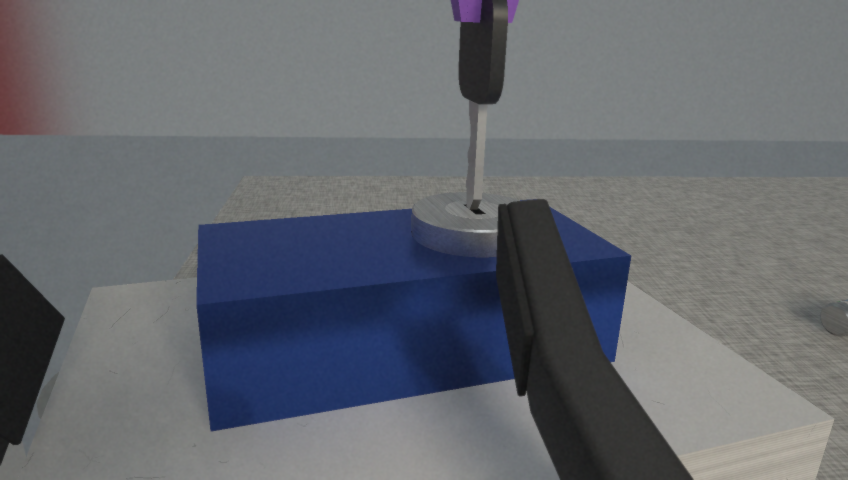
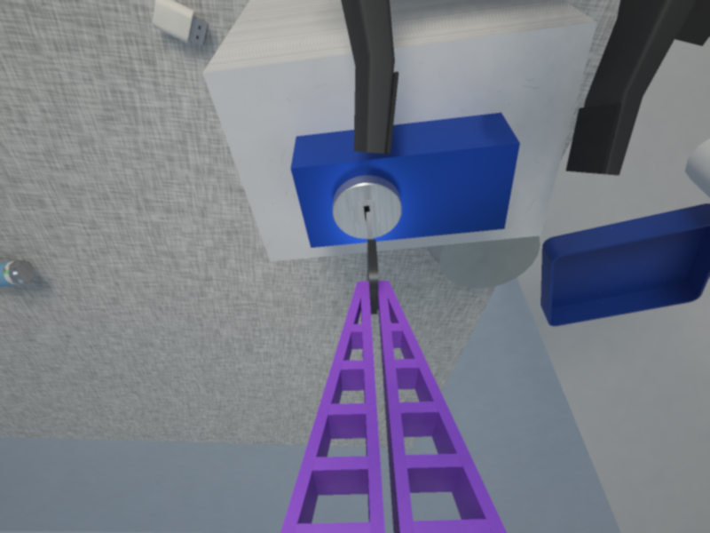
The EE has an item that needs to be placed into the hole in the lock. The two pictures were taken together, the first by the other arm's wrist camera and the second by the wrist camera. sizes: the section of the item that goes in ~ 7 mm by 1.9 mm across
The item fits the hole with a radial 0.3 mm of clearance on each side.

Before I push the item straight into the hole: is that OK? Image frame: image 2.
Not yet. Roll the item 6° counterclockwise, as seen from its rear end. Then guide it straight in.
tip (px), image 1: (472, 208)
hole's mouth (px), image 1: (474, 209)
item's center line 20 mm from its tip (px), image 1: (477, 117)
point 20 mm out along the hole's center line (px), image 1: (479, 118)
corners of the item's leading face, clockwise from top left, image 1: (466, 206), (474, 206), (477, 209), (469, 209)
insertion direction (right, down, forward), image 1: [-0.03, 0.94, 0.35]
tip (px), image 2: (368, 214)
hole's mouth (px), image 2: (367, 213)
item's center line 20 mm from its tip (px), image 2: (370, 248)
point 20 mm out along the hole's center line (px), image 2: (369, 246)
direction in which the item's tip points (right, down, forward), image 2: [-0.02, -0.71, 0.70]
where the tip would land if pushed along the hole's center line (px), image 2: (368, 214)
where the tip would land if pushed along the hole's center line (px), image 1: (472, 208)
